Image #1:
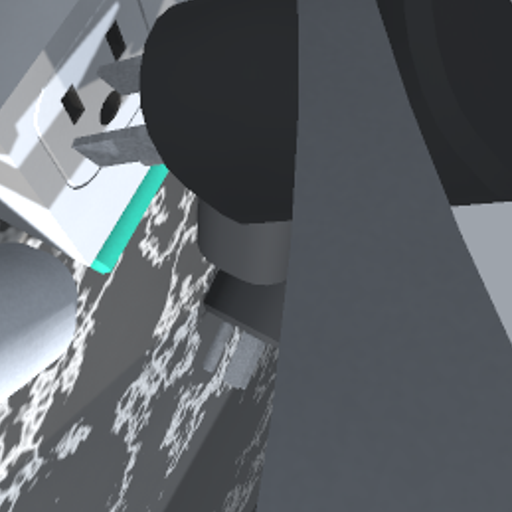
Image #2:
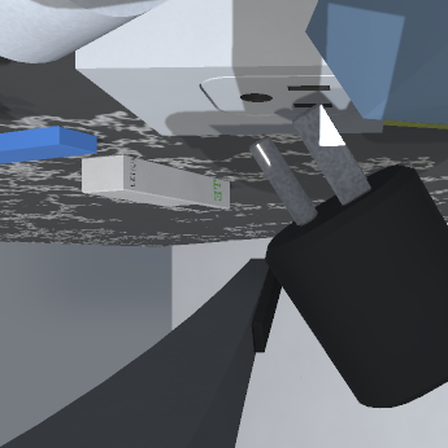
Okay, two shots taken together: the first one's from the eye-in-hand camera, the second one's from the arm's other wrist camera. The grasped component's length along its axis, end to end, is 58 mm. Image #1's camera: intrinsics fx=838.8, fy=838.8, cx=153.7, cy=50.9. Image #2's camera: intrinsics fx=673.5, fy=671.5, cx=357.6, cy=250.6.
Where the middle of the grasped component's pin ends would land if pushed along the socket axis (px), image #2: (283, 89)

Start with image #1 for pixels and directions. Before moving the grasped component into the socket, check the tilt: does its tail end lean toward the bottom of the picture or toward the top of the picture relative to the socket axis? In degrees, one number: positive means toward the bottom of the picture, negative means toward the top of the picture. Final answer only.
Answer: -25

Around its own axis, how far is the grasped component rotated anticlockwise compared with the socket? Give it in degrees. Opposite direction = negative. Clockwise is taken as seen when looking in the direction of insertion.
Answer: +2

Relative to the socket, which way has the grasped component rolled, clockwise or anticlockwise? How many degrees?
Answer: Anticlockwise, 2°
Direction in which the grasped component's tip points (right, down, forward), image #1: [-0.74, 0.20, 0.64]
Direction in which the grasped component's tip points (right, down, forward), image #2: [-0.51, -0.83, -0.23]

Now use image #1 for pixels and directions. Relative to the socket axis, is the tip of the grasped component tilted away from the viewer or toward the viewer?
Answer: Away

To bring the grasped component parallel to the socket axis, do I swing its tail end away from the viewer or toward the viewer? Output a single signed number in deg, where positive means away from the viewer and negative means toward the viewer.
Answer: +25
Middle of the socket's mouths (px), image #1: (102, 89)
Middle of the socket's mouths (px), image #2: (285, 97)
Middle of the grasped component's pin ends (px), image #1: (119, 133)
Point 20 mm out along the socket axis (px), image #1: (211, 136)
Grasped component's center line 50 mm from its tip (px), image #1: (425, 73)
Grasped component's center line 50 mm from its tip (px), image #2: (412, 332)

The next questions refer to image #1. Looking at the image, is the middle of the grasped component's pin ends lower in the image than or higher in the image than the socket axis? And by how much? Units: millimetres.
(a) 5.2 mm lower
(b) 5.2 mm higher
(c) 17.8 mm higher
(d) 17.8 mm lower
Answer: a

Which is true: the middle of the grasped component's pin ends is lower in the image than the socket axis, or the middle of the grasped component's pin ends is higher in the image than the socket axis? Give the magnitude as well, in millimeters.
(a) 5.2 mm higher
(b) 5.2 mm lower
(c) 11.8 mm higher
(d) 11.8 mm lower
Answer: b
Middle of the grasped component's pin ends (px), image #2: (283, 124)
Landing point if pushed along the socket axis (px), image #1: (83, 117)

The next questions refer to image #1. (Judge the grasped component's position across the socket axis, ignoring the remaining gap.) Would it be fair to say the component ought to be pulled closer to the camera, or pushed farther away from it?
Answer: pushed

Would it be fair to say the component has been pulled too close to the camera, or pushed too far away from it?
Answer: pulled

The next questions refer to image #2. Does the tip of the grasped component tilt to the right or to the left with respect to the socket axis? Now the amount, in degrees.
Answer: Left, 32°

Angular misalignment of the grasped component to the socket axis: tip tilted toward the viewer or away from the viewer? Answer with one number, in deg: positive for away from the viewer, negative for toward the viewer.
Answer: -15

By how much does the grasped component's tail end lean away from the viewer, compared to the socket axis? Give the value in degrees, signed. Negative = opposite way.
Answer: +15
